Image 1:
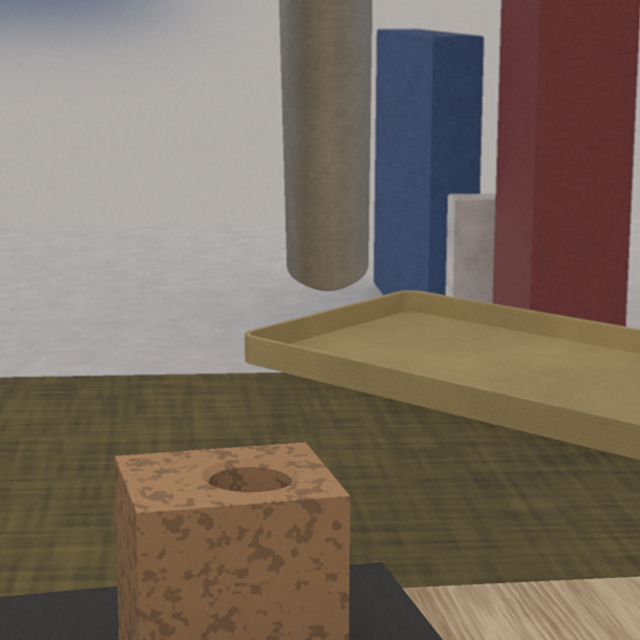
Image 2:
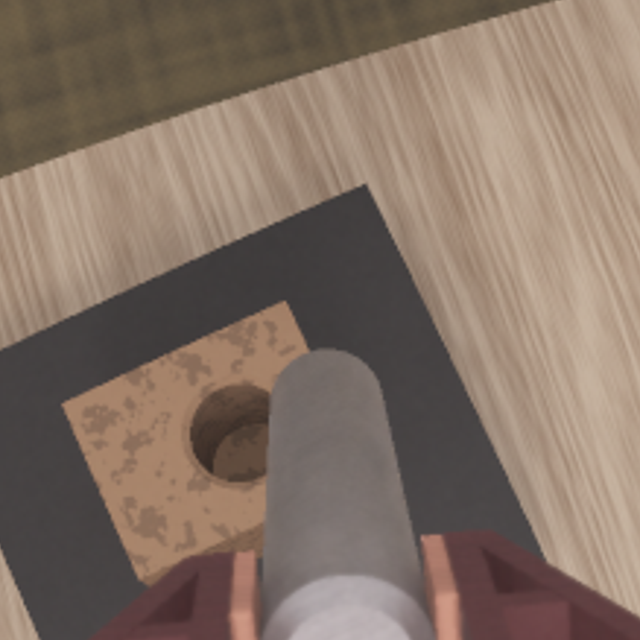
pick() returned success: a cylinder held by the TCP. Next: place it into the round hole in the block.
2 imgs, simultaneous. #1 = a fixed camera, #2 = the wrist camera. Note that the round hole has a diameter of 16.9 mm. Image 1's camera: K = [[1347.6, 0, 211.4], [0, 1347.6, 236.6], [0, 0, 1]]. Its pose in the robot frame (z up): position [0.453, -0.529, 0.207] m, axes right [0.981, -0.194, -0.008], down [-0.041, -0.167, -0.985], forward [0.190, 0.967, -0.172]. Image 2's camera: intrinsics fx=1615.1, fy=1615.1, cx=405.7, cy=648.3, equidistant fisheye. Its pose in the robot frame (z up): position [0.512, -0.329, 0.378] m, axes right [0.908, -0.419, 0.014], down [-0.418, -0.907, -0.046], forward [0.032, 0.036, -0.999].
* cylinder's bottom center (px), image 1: [327, 272]
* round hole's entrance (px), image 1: [250, 474]
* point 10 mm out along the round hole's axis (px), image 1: [250, 427]
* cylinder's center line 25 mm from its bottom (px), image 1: [326, 162]
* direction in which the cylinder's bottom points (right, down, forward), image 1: [0.06, 0.81, 0.59]
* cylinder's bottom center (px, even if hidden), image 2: [326, 400]
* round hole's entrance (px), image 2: [239, 431]
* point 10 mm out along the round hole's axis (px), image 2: [233, 420]
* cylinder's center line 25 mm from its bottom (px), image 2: [330, 450]
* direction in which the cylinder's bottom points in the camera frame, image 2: [-0.07, -0.39, 0.92]
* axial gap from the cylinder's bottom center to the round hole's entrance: 43 mm
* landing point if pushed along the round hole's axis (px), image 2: [335, 451]
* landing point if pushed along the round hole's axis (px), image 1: [326, 486]

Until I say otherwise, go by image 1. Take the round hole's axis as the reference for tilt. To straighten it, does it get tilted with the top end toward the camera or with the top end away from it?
Top away

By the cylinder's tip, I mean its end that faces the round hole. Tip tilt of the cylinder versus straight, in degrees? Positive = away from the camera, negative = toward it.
+26°

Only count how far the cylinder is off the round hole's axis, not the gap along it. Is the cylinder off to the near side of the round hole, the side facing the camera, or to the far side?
near

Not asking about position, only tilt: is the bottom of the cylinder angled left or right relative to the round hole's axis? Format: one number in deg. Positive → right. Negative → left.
1

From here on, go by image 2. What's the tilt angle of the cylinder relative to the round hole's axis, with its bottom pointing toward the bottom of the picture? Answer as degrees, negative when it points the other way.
-26

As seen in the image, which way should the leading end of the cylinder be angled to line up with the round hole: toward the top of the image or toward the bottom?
bottom

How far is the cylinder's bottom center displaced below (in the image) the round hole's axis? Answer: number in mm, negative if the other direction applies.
3
